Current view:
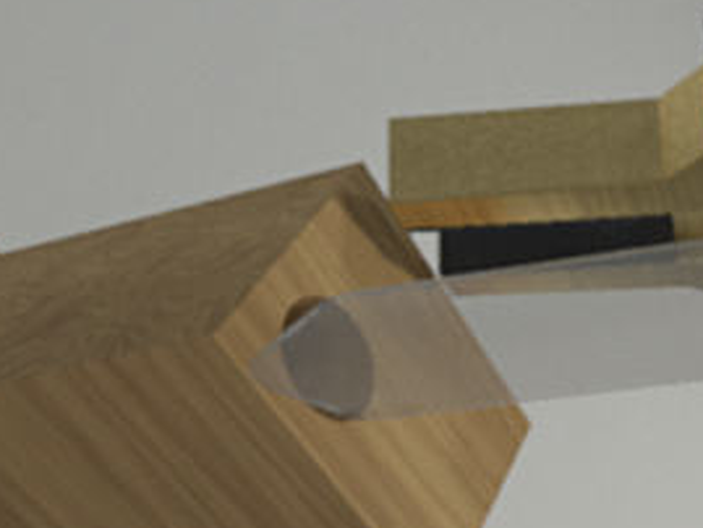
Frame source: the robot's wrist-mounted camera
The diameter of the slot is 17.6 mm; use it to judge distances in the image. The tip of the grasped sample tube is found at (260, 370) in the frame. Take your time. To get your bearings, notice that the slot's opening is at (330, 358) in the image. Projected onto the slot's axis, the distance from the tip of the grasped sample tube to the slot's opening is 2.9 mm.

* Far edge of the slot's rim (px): (369, 350)
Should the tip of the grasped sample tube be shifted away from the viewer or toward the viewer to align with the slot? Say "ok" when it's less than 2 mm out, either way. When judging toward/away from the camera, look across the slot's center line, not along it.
Away
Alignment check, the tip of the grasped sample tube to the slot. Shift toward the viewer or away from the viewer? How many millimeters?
16.7 mm away
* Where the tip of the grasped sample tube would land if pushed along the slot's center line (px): (240, 374)
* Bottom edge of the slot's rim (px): (350, 420)
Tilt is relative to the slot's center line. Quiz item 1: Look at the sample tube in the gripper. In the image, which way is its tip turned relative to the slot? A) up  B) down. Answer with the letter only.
A
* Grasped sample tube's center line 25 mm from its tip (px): (437, 346)
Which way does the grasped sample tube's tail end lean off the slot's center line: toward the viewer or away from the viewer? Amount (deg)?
2° toward
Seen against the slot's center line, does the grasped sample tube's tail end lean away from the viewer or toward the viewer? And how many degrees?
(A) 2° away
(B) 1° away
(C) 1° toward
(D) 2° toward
D
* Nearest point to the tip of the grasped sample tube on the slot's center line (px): (348, 354)
